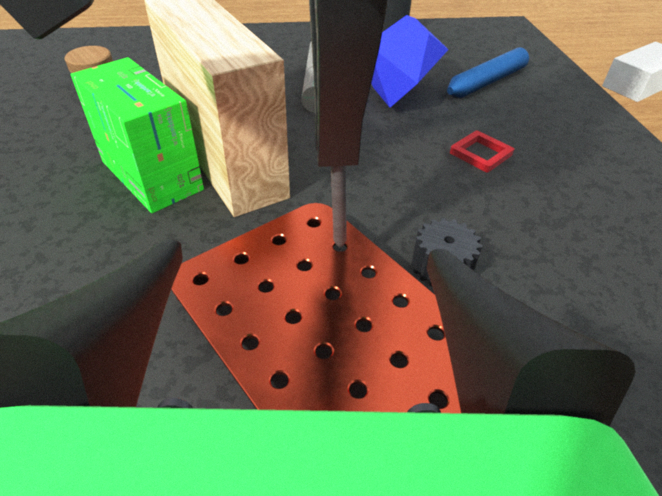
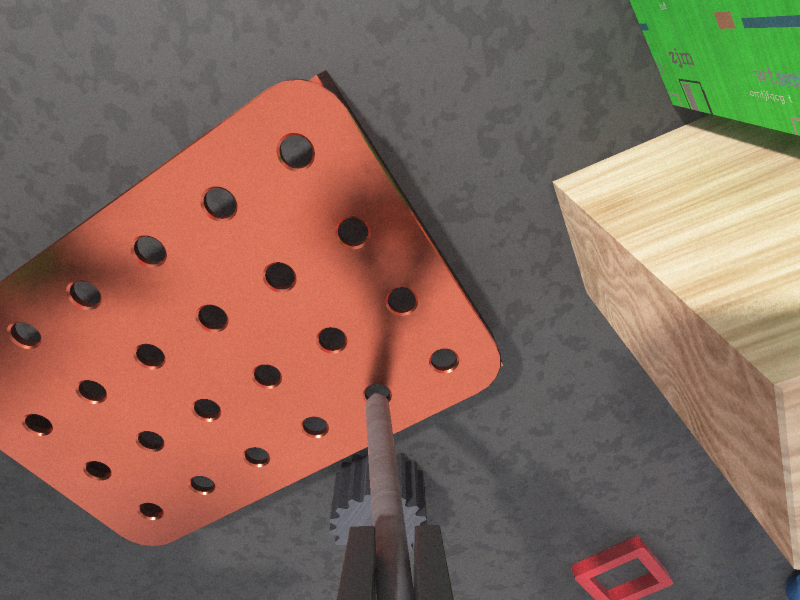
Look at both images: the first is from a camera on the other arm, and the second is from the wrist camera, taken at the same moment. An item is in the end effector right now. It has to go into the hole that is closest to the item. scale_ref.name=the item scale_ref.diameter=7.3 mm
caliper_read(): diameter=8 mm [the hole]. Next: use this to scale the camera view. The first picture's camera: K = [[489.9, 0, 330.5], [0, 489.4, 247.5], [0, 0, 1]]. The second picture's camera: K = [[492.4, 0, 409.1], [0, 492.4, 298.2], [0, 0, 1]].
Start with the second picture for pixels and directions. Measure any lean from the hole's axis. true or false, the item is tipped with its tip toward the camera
false
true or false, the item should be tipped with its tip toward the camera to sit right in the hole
true
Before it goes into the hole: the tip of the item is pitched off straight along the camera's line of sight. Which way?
Away from the lens
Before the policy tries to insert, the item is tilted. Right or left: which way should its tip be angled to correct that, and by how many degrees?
Right, 5 degrees
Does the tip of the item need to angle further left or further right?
Further right
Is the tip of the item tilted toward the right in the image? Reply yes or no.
no
